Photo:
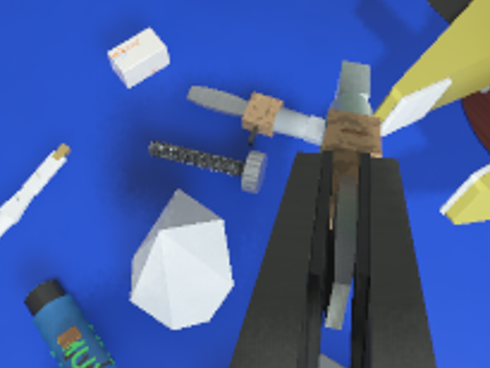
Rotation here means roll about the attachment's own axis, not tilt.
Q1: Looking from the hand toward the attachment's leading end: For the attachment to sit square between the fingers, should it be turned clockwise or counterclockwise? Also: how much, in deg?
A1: 7.1° counterclockwise
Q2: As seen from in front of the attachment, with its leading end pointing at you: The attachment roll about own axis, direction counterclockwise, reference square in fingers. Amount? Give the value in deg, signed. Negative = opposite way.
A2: 7.1
